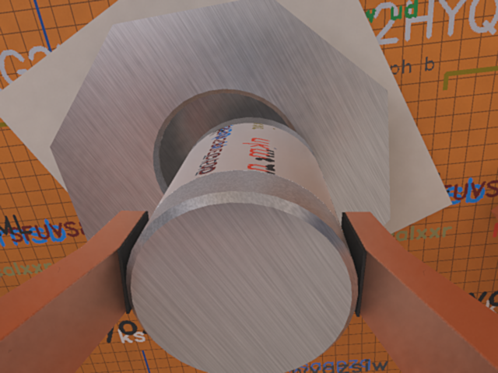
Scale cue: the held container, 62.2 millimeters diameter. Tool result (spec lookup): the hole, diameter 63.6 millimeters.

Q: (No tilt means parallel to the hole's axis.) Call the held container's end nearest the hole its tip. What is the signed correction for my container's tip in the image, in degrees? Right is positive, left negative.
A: -2°
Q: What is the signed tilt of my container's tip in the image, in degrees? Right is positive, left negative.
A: 2°
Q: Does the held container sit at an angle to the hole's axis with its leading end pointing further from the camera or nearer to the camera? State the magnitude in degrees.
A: Nearer, 1 degree
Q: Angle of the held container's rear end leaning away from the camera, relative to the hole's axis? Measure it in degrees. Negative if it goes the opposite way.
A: 1
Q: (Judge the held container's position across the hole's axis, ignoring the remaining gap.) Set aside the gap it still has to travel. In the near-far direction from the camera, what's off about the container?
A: It's too far from the camera.
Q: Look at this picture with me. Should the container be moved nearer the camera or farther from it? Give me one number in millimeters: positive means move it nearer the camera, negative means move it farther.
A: +7 mm
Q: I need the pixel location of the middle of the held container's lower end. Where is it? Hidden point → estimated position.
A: (251, 183)
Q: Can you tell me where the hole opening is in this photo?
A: (228, 165)
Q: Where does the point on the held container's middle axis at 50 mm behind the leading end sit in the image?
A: (245, 244)
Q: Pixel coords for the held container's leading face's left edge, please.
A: (188, 177)
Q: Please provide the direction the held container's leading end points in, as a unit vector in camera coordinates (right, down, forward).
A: [0.05, -0.40, 0.91]
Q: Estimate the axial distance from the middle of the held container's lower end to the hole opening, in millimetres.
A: 1 mm
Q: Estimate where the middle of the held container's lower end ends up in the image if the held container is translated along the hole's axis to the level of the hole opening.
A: (251, 182)
